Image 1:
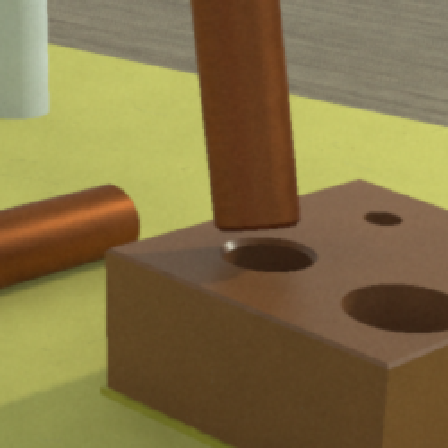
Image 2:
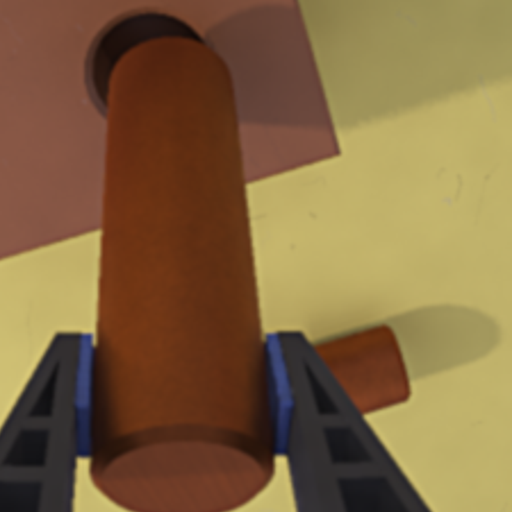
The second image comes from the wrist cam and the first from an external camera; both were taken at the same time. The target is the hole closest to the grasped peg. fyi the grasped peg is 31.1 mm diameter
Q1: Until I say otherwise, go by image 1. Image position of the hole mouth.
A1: (268, 254)

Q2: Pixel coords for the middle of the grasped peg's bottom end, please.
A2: (258, 228)

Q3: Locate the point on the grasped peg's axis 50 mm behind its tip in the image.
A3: (243, 85)

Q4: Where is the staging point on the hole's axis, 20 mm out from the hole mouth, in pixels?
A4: (270, 201)

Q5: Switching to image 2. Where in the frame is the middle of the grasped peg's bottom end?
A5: (171, 84)

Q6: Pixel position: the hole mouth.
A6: (151, 72)

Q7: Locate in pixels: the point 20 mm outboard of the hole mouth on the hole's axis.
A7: (153, 96)

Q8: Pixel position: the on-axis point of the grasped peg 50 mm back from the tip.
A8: (175, 222)

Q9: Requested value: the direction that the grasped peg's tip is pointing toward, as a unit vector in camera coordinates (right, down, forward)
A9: [0.01, -0.69, 0.72]

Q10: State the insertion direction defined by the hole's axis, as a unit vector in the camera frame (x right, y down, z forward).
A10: [0.00, -0.43, 0.90]

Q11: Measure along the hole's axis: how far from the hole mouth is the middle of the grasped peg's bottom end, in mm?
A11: 10.6 mm

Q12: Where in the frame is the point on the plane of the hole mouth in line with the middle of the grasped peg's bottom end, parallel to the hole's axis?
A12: (169, 72)

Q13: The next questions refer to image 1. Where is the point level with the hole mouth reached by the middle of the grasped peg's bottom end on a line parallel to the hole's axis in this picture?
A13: (257, 255)

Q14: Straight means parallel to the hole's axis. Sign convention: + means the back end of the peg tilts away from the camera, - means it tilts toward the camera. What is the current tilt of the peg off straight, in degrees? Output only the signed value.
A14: +16

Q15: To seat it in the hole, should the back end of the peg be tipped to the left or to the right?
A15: right

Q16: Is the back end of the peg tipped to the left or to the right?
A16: left

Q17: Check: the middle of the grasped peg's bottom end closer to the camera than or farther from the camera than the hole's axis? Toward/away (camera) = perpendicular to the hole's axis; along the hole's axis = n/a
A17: closer

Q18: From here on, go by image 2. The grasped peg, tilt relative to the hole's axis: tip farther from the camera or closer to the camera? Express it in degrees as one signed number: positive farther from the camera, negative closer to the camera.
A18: -18

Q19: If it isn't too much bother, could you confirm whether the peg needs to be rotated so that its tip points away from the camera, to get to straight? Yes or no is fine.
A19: Yes

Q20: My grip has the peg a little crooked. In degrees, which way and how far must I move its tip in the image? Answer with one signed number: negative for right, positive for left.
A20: 2°

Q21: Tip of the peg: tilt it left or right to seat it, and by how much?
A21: Left by 2°
